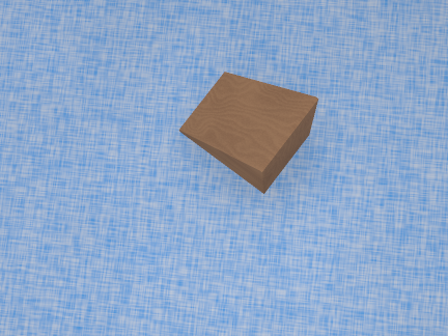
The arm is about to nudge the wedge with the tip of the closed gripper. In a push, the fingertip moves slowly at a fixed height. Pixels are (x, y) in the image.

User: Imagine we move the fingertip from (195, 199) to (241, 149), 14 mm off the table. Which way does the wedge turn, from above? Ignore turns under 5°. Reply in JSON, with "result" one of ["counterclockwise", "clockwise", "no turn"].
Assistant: {"result": "no turn"}
